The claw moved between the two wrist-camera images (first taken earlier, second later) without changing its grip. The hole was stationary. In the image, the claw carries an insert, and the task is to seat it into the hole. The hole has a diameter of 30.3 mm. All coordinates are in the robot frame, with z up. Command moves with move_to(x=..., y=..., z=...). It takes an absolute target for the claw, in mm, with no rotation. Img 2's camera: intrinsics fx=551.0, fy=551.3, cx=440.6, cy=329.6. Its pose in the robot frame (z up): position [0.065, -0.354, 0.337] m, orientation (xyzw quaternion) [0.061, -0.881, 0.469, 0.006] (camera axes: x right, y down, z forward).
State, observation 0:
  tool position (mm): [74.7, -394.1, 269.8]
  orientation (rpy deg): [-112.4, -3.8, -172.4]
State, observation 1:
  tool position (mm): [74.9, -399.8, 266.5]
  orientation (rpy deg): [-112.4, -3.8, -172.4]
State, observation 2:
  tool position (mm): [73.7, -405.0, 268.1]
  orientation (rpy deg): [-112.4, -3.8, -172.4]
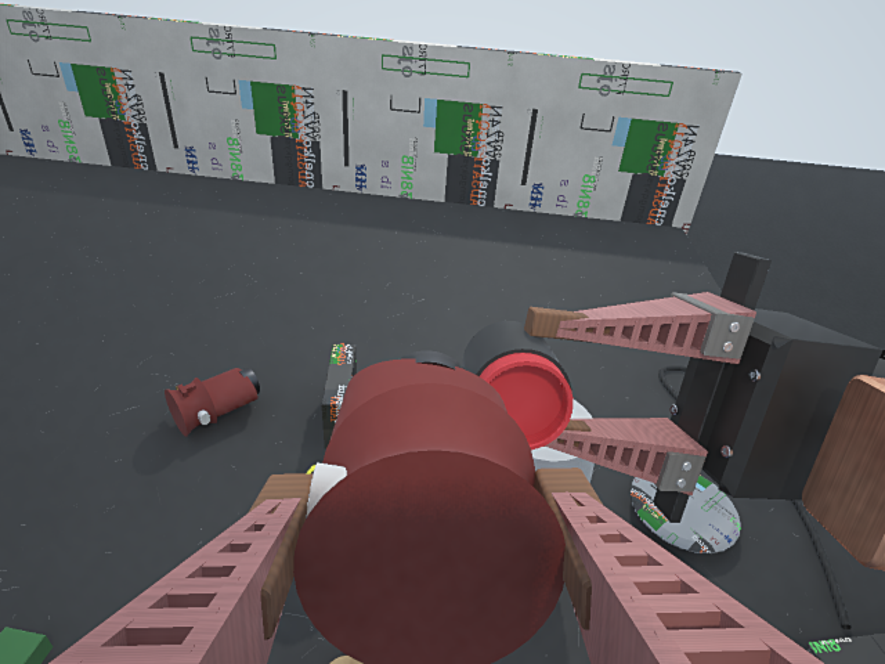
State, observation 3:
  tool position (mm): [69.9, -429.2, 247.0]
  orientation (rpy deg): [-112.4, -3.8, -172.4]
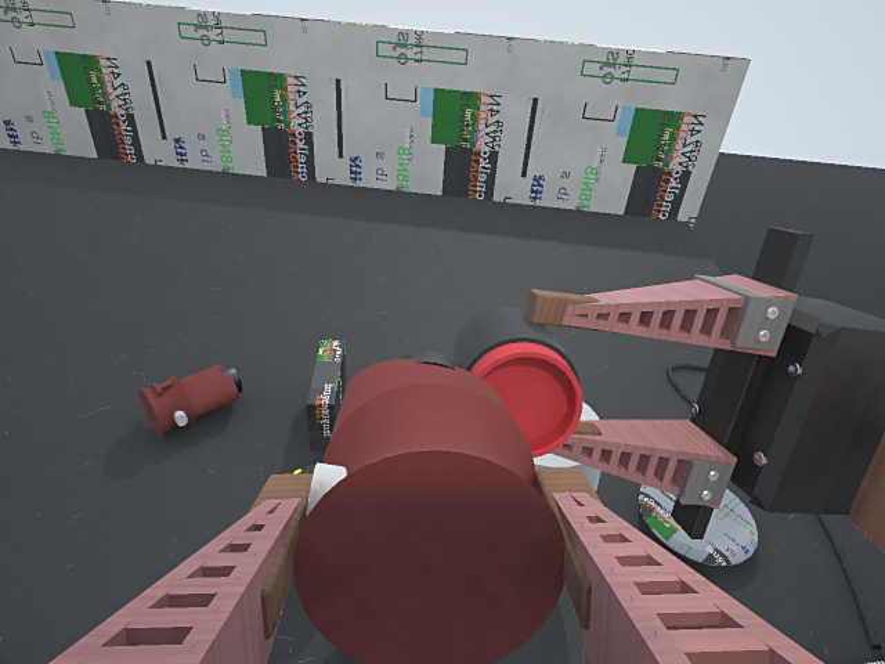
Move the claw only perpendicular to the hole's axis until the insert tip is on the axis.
move_to(x=41.5, y=-431.5, z=243.8)
